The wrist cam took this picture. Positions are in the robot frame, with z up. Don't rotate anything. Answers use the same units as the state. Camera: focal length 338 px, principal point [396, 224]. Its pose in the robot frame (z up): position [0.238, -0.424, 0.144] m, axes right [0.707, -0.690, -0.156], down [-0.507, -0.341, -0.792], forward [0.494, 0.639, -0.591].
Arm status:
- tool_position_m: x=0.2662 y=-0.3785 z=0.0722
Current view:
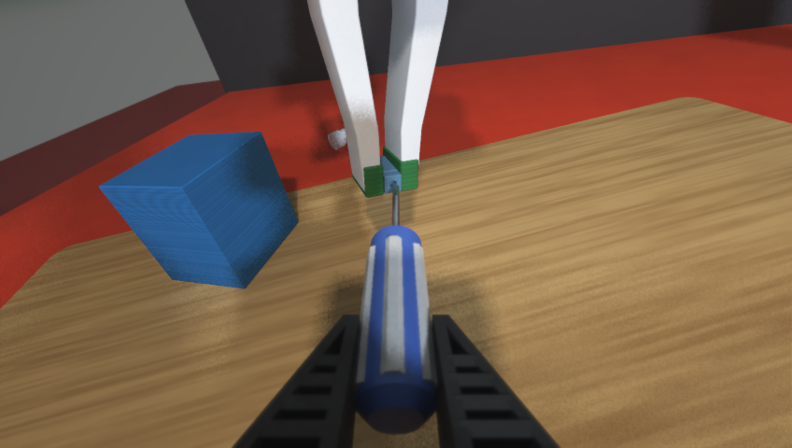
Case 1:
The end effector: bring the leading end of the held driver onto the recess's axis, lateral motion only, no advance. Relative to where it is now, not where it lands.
x=0.0000 y=0.0000 z=-0.0001
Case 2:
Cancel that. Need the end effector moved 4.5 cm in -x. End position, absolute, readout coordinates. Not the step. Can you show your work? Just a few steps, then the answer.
Now at x=0.2662 y=-0.3785 z=0.0722
Move by x=-0.0450 y=0.0000 z=0.0000
x: 0.2662 - 0.0450 = 0.2212
y: -0.3785 + 0.0000 = -0.3785
z: 0.0722 + 0.0000 = 0.0722
Final answer: x=0.2212 y=-0.3785 z=0.0722
